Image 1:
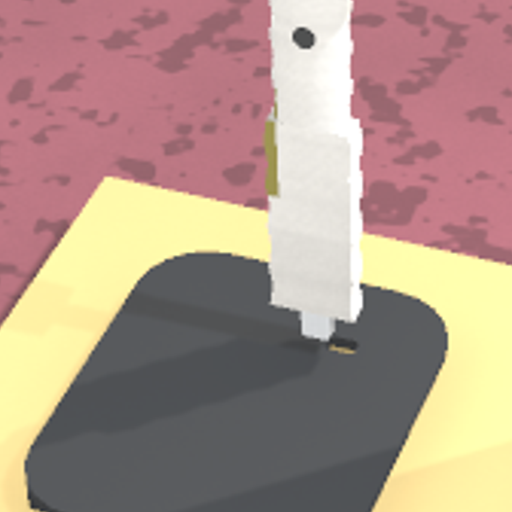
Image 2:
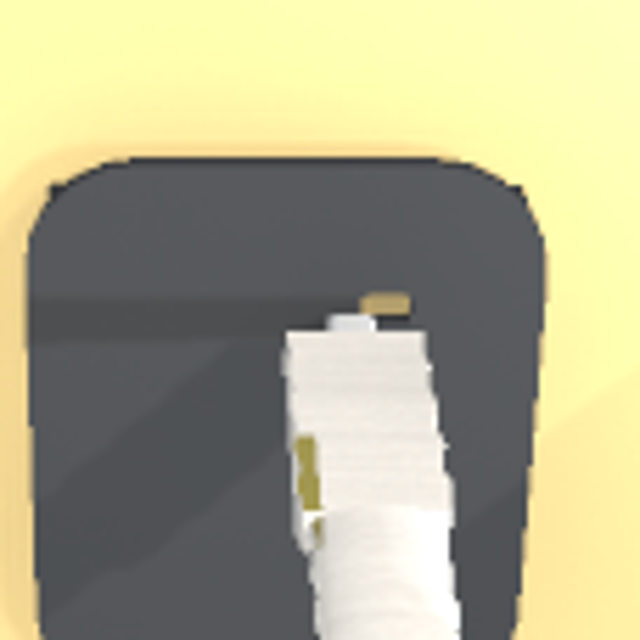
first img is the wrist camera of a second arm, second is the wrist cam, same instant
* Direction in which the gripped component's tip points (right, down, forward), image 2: [0.00, -0.50, 0.86]
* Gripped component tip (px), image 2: [351, 327]
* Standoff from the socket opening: 1.8 mm
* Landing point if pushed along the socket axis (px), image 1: [317, 343]
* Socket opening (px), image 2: [386, 309]
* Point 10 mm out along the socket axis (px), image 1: [340, 282]
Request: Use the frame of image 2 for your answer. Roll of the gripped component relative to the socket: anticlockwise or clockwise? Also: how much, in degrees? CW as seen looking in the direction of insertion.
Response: Can't tell exactly from this view: probably between 13° clockwise and 19° anticlockwise. A closer look or another angle would help.
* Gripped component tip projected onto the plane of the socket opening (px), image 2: [349, 317]
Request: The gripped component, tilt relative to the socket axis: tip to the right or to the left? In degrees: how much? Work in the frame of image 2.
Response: 0°
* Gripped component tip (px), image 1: [317, 332]
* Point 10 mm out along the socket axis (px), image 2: [395, 367]
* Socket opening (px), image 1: [341, 344]
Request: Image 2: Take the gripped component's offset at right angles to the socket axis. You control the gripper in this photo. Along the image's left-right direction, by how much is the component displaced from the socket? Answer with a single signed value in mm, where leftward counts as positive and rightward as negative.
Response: +3.0 mm
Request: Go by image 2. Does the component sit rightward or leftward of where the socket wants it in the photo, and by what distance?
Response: Leftward, 3.0 mm
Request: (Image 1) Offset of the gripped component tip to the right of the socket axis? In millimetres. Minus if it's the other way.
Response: -3.0
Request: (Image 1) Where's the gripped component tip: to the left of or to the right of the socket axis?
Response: Left
